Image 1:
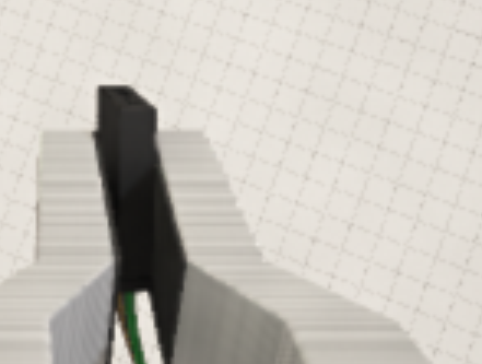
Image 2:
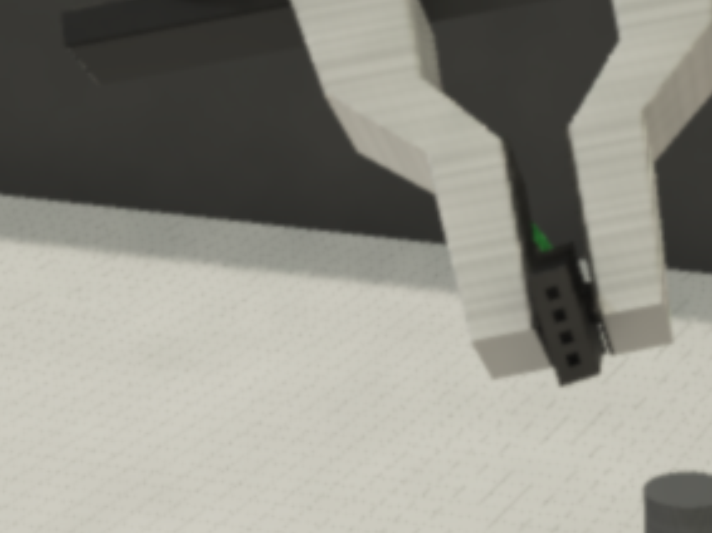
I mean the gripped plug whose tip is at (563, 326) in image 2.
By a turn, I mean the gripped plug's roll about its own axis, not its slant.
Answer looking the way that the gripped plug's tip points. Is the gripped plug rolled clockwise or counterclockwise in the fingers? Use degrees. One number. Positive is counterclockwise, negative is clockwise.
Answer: -6

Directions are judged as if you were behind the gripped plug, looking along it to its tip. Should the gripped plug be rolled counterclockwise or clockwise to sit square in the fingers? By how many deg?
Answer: Counterclockwise, 6°

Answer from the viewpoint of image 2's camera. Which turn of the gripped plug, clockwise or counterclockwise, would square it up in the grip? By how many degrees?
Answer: Clockwise, 6°

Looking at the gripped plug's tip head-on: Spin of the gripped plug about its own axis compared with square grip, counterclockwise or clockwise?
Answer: Counterclockwise
